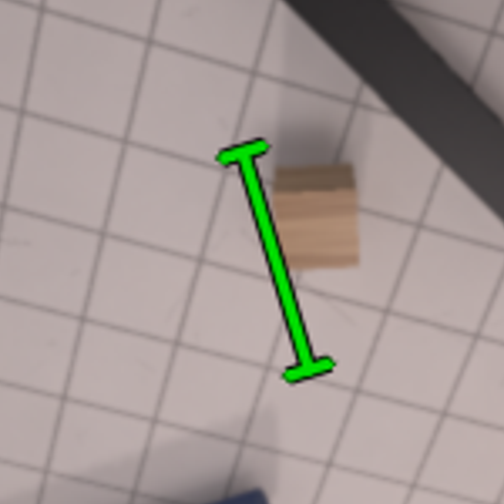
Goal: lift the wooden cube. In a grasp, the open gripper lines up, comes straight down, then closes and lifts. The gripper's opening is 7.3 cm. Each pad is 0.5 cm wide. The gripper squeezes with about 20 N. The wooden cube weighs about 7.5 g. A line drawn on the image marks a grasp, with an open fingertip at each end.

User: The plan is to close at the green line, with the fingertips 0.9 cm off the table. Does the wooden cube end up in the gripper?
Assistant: No.
